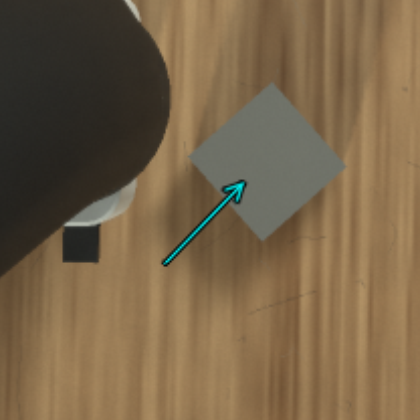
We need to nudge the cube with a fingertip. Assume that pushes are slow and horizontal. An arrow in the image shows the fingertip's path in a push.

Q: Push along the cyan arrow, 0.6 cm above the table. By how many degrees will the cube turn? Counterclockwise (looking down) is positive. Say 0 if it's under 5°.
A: 0
